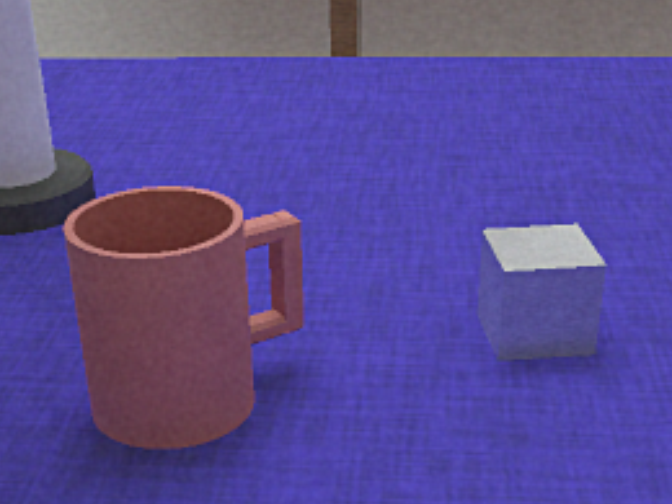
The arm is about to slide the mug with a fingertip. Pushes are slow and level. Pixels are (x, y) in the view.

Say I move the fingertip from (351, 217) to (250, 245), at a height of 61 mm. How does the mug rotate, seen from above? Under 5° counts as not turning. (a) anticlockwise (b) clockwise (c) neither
c
